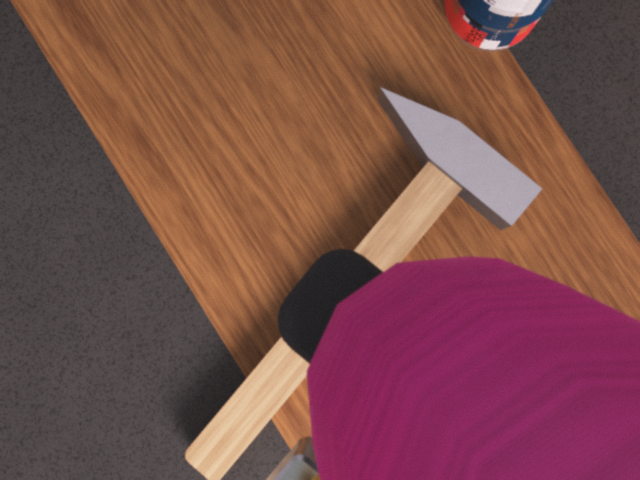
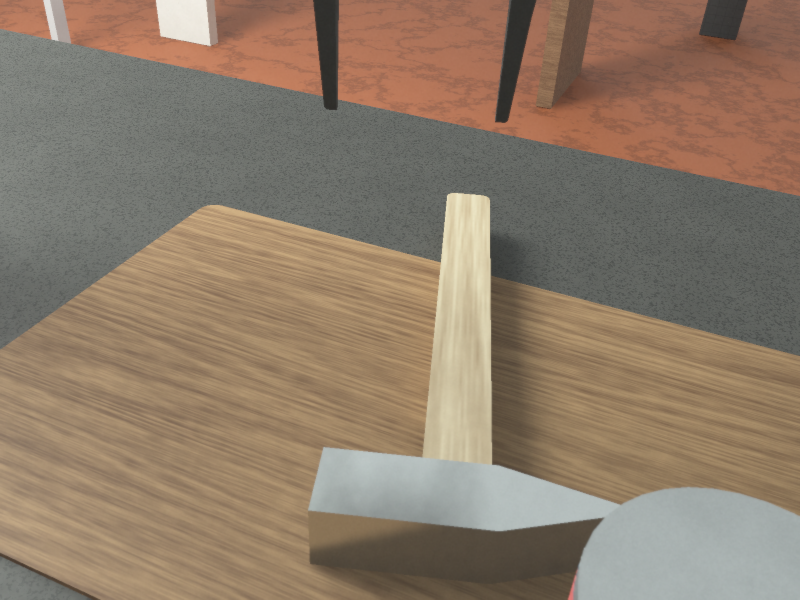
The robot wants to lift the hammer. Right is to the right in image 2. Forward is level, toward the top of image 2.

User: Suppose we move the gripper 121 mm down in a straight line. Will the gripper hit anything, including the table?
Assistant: Yes.
